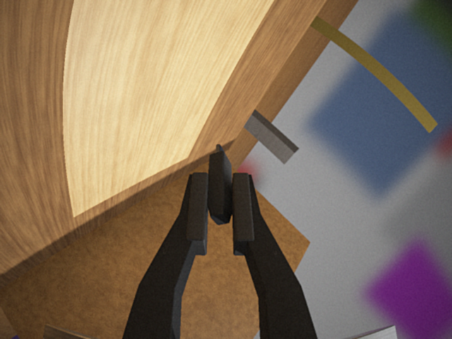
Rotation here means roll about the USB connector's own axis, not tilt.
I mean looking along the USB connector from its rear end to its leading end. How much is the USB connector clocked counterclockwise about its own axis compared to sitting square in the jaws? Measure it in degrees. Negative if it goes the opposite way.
23

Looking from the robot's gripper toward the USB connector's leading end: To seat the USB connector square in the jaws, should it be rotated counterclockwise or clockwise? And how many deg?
23 degrees clockwise
